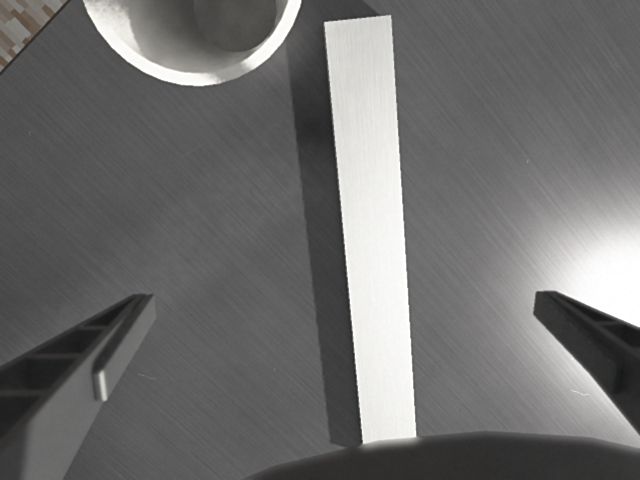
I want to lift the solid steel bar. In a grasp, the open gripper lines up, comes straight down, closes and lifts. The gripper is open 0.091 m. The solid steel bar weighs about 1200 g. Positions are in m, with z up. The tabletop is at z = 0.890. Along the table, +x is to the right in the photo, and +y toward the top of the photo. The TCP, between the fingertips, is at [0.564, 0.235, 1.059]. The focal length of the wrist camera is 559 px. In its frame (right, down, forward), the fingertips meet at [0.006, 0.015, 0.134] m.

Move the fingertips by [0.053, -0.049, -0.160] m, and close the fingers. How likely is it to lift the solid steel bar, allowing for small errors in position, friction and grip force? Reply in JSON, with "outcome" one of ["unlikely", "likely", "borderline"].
{"outcome": "likely"}

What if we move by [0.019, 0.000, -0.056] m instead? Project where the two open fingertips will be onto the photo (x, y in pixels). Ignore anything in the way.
[255, 238] and [524, 236]

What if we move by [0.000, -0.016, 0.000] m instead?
[161, 365] and [526, 361]

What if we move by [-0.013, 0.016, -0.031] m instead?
[133, 209] and [452, 208]
